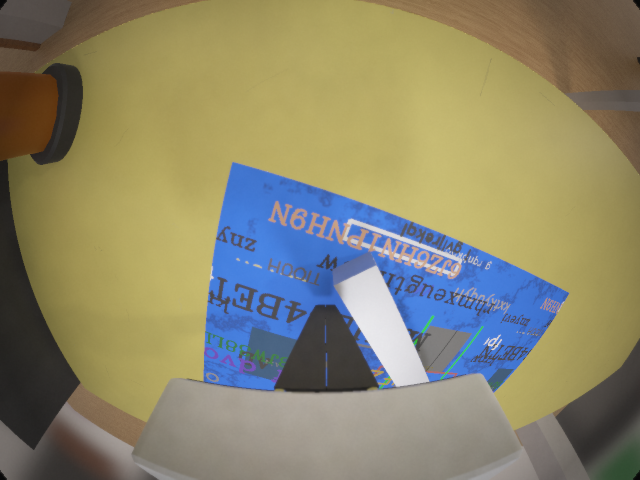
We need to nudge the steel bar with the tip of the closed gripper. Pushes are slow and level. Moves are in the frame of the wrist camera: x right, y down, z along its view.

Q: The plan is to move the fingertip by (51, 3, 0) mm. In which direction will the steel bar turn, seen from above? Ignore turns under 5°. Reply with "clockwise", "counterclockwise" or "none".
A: clockwise
